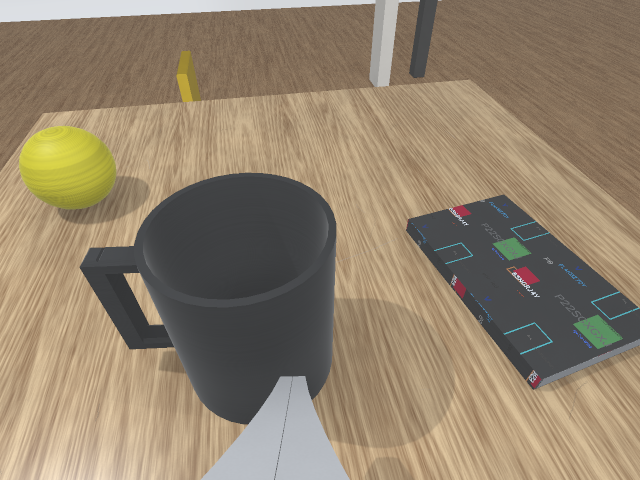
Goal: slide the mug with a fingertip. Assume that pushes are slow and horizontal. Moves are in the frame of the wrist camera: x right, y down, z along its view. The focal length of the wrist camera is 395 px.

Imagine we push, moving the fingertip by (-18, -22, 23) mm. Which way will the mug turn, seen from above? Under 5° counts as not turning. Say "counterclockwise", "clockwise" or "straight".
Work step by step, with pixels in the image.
The push goes from (293, 392) to (255, 324).
In the image, it goes mostly up.
The center of mass is at (242, 310). Projected to the push's height, it's at (237, 288).
The push's line passes through the center of mass.
Pushing up, through the center of mass, slides it with almost no turn.
Answer: straight
